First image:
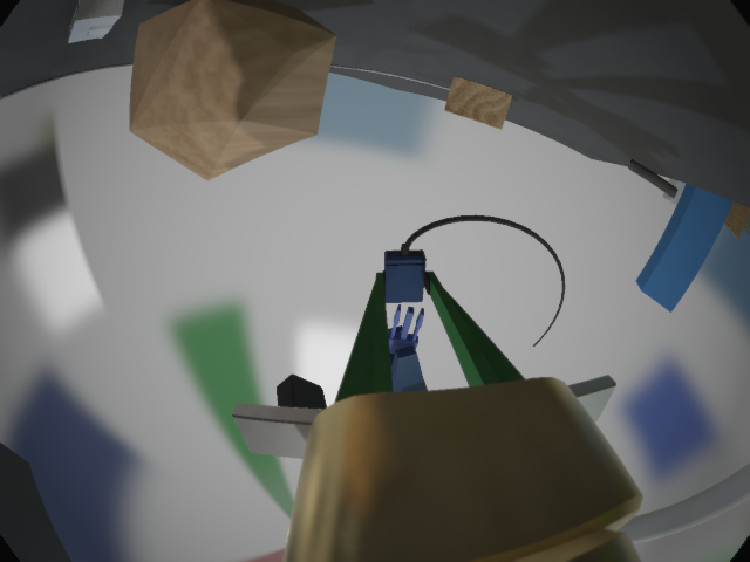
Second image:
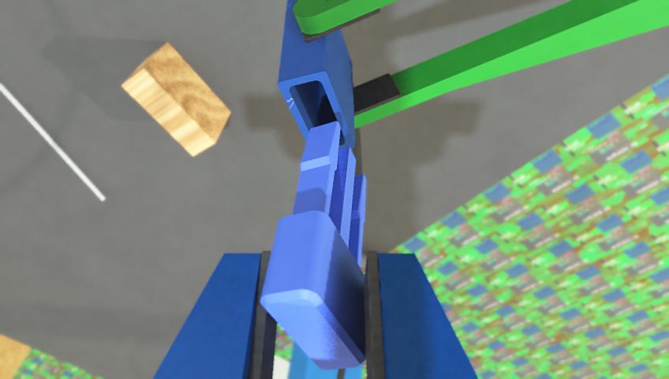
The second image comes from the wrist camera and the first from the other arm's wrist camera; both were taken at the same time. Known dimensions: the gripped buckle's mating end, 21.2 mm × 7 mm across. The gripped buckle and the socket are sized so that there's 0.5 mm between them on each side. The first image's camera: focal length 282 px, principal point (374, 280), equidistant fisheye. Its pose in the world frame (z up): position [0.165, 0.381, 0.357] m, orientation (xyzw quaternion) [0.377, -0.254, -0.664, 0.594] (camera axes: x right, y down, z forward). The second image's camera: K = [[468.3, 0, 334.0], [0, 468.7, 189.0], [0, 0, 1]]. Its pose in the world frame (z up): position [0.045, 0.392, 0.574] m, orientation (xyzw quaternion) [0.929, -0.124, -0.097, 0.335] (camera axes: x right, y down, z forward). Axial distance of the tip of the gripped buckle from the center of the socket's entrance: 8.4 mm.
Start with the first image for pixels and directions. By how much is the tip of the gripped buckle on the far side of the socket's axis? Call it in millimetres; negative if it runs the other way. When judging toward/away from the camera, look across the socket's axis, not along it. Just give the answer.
-2.6
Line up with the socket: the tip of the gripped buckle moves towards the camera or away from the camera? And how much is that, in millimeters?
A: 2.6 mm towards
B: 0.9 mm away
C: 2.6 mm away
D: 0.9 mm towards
C
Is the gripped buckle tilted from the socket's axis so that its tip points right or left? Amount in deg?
9.3 degrees right
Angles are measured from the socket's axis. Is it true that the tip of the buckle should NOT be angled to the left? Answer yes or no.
no
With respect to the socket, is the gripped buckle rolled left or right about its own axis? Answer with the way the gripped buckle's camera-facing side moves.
left
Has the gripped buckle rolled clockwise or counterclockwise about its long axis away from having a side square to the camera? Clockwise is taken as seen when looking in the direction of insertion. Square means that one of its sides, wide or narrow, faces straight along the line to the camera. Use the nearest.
clockwise
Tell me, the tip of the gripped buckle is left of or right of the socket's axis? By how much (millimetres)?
6.0 mm right
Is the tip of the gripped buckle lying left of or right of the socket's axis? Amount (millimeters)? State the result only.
6.0 mm right
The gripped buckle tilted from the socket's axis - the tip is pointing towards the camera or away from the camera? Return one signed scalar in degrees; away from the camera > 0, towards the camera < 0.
-1.5
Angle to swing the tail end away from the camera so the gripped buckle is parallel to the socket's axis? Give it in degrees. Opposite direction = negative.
-1.5
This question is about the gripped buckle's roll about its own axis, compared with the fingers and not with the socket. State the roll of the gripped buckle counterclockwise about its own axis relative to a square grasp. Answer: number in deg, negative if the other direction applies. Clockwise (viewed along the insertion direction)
22.7
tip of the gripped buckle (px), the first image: (411, 309)
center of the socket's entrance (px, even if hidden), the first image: (403, 297)
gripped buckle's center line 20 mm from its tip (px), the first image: (405, 328)
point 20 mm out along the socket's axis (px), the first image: (402, 318)
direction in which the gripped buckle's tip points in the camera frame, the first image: [0.13, -0.79, -0.60]
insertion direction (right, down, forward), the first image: [-0.03, -0.82, -0.57]
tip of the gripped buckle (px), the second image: (339, 155)
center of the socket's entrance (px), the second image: (319, 117)
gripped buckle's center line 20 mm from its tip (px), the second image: (331, 217)
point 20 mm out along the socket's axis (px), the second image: (317, 181)
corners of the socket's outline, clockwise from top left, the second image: (287, 87), (320, 79), (347, 144), (317, 150)
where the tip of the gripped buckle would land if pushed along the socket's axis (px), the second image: (338, 130)
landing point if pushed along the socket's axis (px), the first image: (411, 300)
